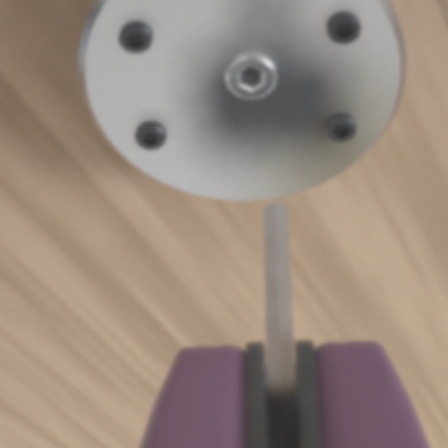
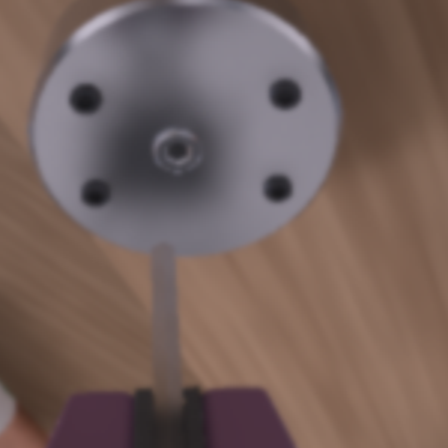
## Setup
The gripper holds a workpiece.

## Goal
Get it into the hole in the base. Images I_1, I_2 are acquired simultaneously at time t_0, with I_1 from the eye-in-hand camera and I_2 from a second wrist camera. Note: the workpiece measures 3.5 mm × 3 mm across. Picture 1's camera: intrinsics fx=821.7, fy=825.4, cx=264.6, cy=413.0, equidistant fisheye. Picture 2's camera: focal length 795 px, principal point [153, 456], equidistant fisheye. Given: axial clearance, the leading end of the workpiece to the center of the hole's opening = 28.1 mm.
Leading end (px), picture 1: [275, 210]
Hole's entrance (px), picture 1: [251, 78]
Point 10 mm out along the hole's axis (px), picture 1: [251, 114]
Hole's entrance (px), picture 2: [178, 152]
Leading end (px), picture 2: [163, 251]
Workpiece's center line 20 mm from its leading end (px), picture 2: [166, 359]
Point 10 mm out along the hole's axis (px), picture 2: [180, 188]
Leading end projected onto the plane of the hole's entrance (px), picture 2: [158, 139]
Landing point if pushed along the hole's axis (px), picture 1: [271, 93]

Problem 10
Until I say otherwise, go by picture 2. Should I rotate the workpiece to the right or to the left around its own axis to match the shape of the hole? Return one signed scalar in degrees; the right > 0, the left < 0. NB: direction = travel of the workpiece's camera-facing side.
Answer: 0.0

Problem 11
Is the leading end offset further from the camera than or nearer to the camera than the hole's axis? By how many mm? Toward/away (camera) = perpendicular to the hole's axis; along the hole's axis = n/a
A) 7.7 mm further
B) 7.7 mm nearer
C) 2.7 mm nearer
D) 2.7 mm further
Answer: C

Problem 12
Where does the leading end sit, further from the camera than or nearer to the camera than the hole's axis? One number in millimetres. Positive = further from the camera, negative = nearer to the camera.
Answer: -2.7

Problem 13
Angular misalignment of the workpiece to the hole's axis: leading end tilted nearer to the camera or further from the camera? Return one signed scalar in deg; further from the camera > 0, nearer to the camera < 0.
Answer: 2.8

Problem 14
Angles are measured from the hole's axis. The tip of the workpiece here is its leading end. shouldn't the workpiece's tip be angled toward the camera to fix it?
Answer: yes

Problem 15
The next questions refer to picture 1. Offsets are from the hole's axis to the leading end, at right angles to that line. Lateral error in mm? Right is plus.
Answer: 3.0 mm

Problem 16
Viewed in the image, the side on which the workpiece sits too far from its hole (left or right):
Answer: Right
